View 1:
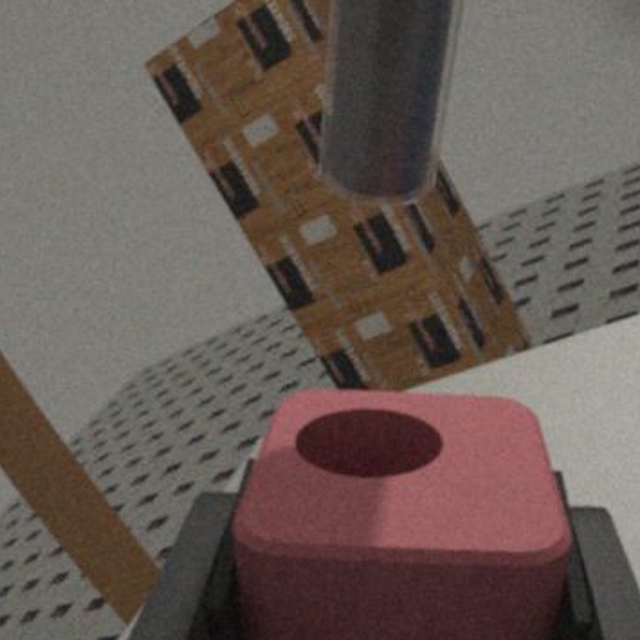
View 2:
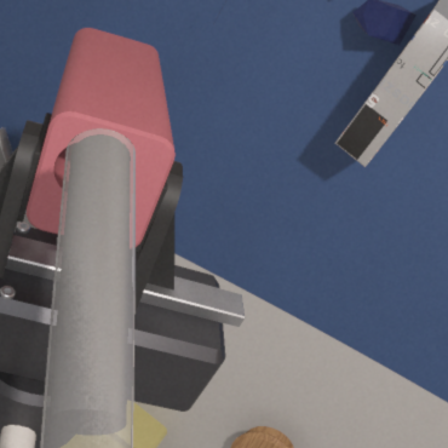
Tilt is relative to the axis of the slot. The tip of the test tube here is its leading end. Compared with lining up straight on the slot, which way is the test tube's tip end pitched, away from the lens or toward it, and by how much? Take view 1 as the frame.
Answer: Away from the lens, 20°

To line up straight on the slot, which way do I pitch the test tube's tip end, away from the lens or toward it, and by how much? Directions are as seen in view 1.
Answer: Toward the lens, 20°

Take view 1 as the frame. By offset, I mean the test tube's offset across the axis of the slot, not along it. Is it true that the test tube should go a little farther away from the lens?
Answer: No

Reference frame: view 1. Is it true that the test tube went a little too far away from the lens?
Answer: Yes

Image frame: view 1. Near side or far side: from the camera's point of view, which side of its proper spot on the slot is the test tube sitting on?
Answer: Far side

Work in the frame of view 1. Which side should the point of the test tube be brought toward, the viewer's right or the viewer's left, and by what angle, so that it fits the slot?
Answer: The viewer's right, 4°
